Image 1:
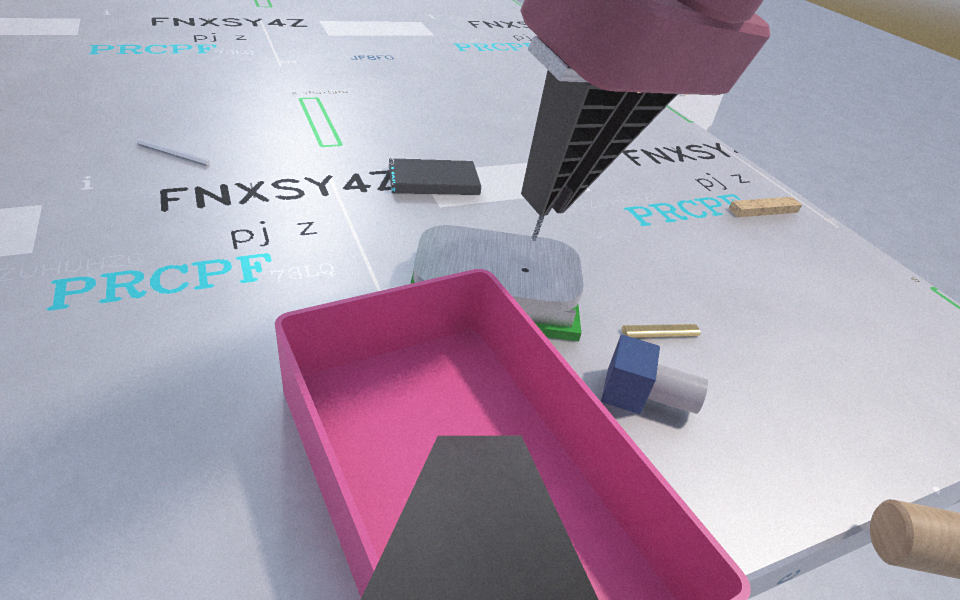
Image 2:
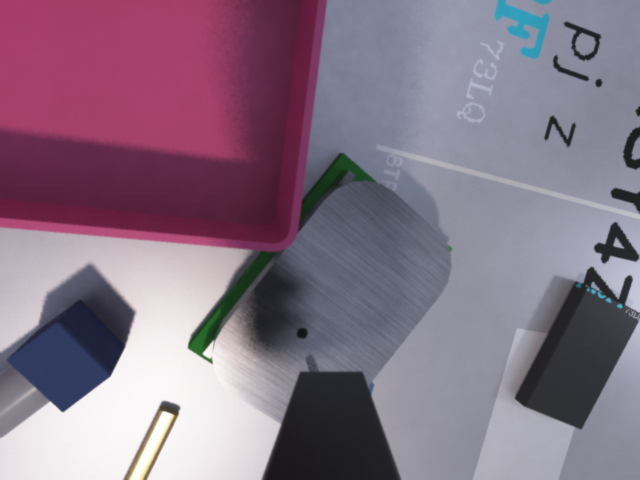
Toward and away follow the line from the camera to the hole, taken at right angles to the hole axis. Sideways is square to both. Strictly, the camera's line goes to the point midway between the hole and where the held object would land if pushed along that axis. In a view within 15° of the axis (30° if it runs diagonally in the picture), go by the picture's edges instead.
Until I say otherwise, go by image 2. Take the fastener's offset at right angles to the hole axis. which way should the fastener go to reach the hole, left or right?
right

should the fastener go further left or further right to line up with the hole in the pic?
further right

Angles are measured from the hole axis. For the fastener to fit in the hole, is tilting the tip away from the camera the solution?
Yes

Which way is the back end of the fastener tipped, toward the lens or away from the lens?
Away from the lens

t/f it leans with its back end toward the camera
false
